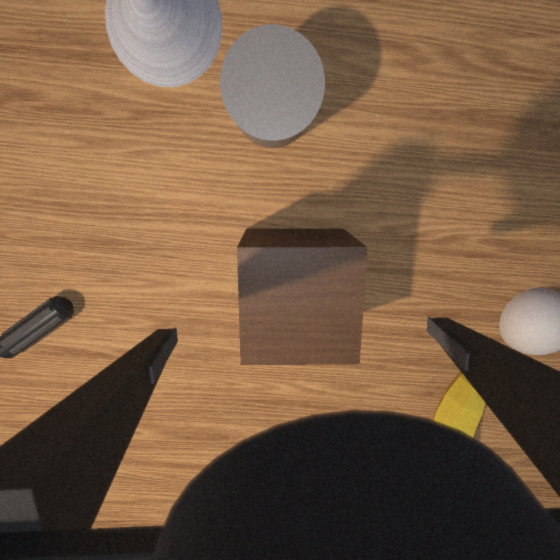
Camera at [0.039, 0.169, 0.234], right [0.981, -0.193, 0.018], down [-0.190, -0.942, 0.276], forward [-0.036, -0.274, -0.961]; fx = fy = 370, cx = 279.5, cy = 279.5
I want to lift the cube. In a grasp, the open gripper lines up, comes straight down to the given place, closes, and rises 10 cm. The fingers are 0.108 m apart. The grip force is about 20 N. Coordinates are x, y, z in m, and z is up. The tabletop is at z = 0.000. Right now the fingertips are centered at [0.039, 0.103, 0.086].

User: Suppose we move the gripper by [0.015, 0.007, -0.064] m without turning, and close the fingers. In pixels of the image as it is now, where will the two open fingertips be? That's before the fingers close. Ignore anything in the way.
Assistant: [225, 273] and [407, 265]

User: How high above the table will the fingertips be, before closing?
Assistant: 0.022 m

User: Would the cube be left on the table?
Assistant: No

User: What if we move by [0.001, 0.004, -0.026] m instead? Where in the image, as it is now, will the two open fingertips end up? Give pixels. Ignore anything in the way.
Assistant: [189, 305] and [406, 296]

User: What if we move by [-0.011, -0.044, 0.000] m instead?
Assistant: [180, 424] and [412, 414]

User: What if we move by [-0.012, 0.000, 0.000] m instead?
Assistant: [151, 339] and [400, 328]

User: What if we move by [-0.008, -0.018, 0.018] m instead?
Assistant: [159, 397] and [428, 385]
